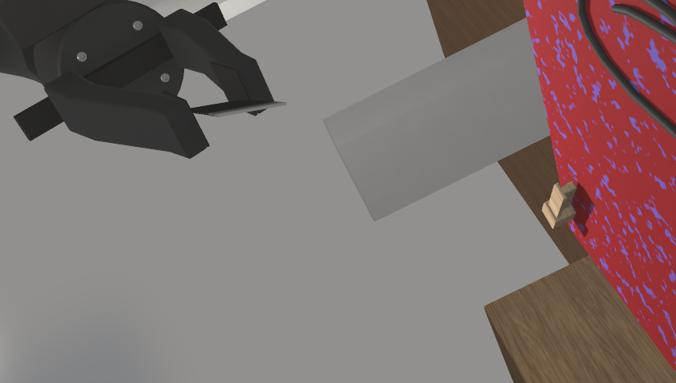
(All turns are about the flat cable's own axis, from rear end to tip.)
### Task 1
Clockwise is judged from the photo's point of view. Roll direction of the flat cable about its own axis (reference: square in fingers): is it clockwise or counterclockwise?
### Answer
clockwise
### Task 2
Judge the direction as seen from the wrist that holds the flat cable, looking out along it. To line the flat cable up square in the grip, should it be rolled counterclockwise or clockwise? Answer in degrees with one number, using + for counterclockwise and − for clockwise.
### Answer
-22
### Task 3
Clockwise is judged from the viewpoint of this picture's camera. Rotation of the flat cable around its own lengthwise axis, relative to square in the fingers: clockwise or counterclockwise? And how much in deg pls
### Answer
22 degrees clockwise
